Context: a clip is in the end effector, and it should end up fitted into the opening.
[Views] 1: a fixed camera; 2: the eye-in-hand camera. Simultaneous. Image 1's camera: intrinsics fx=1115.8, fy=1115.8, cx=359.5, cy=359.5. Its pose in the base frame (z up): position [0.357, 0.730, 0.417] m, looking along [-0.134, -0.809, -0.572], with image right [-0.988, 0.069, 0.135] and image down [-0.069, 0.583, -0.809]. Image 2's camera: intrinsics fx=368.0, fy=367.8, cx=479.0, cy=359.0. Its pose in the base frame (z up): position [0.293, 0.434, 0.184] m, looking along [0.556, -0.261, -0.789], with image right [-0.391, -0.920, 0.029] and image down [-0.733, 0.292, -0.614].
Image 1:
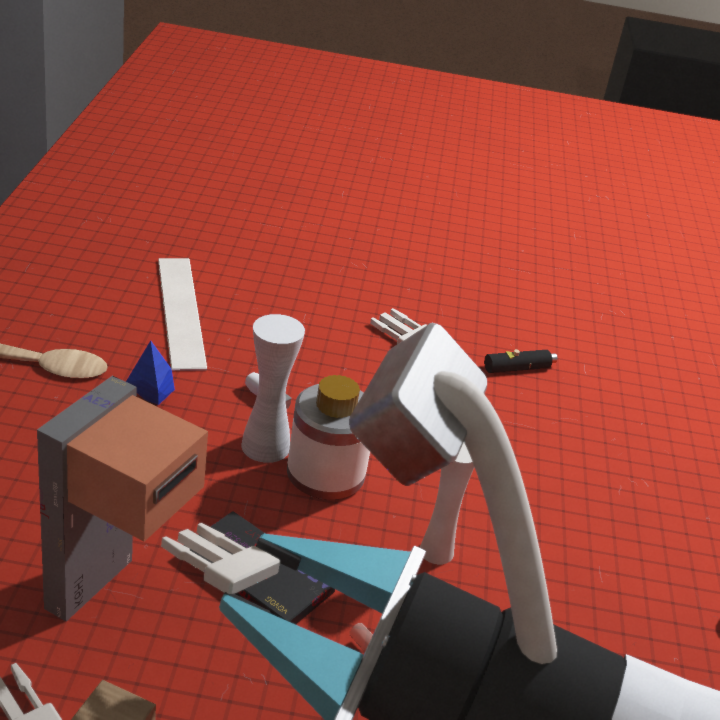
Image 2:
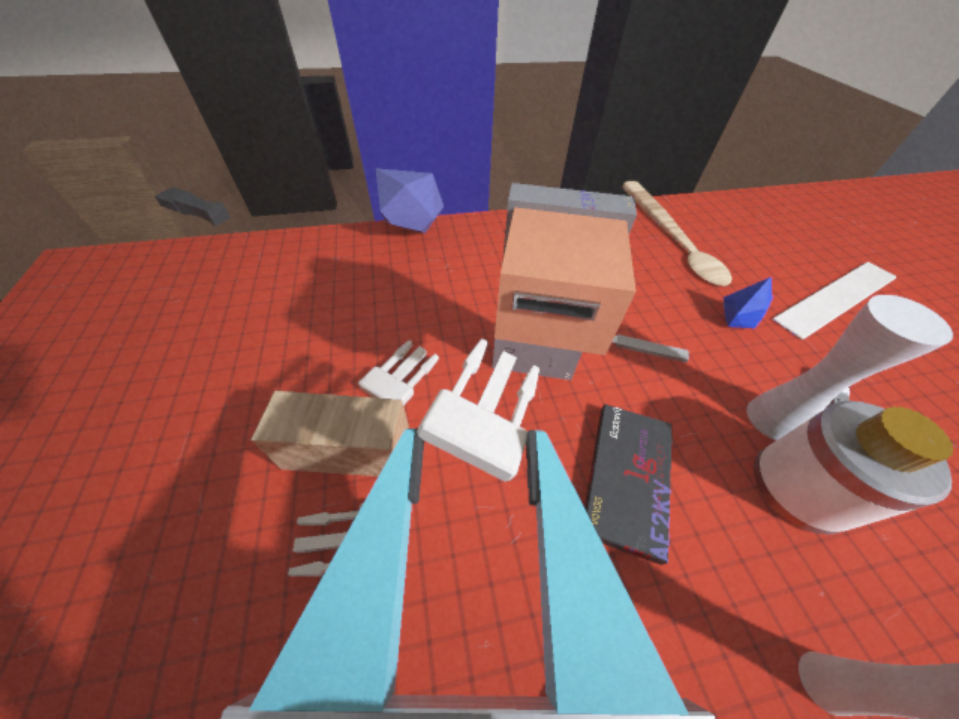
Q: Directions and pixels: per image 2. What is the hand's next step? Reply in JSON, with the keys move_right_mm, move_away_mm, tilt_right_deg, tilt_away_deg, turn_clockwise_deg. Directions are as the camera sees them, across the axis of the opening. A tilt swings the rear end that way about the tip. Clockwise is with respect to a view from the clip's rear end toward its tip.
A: {"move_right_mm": 13.8, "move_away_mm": -13.9, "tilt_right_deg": 10, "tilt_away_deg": 9, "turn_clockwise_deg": -15}
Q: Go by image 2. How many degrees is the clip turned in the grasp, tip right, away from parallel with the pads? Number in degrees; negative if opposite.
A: 19.2
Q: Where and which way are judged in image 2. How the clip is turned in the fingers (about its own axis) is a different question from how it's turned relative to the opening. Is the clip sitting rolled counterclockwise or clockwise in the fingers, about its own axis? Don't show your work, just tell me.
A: clockwise
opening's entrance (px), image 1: (177, 479)
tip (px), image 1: (181, 534)
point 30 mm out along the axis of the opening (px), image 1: (236, 509)
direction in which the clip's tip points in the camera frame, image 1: [-0.78, -0.32, 0.54]
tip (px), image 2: (508, 357)
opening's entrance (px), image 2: (554, 308)
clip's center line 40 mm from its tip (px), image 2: (467, 448)
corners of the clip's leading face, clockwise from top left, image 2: (481, 338), (539, 368), (534, 375), (477, 346)
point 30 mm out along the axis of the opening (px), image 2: (549, 379)
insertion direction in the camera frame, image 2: [0.17, -0.77, 0.61]
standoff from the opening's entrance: 12.4 mm
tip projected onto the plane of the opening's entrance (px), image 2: (512, 331)
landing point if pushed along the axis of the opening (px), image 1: (157, 522)
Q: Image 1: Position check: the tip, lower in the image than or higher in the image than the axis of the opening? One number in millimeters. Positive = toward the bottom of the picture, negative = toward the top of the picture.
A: 19.4
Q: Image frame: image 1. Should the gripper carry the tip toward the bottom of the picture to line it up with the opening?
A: no
